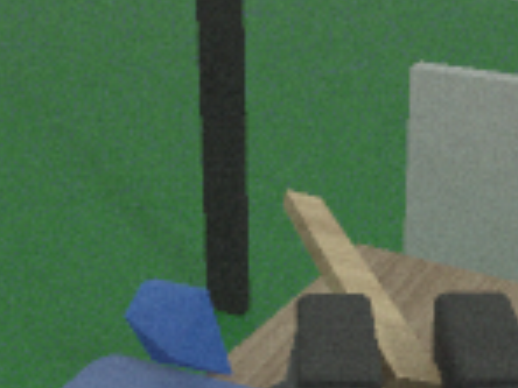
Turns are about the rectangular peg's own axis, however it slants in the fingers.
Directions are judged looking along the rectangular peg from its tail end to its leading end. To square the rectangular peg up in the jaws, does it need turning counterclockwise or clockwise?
counterclockwise

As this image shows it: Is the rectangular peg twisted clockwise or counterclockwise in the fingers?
clockwise

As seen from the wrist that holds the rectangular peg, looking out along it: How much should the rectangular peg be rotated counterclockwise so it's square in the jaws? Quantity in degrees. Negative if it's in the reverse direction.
17
